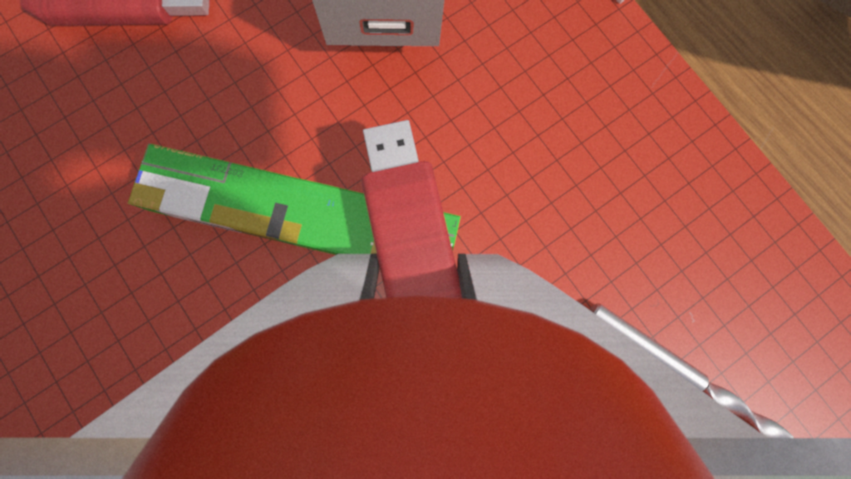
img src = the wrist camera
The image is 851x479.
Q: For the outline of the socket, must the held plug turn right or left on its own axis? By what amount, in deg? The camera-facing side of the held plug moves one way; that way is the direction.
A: 1° right

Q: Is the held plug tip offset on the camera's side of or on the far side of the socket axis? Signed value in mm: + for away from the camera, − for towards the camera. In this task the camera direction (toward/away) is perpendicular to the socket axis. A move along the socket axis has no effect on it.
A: 3.0

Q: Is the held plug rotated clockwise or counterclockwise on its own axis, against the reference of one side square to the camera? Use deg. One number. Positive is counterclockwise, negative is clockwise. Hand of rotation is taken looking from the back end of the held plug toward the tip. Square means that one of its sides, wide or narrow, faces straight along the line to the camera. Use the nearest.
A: -1

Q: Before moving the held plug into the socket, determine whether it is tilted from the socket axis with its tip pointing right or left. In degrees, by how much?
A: 13° left

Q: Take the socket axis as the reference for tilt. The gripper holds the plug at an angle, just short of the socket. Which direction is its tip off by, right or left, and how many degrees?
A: Left, 13 degrees
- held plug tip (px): [386, 127]
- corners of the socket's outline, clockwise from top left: [361, 20], [410, 21], [410, 33], [363, 32]
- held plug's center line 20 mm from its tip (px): [402, 201]
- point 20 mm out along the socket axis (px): [385, 98]
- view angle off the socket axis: 55°
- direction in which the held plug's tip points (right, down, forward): [-0.22, -0.96, 0.15]
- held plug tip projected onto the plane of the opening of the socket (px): [387, 34]
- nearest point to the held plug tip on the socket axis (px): [385, 122]
